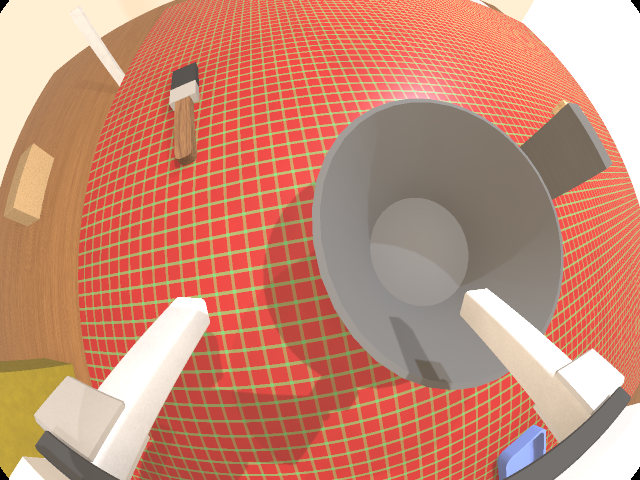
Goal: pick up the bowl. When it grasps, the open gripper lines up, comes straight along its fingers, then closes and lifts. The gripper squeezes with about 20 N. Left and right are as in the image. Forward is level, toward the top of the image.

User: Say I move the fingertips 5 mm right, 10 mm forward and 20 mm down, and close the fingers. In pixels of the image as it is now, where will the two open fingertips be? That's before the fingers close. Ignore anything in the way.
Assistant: (235, 289) and (446, 283)

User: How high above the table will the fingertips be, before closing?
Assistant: 61 mm

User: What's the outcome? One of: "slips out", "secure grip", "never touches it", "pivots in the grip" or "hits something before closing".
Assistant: pivots in the grip
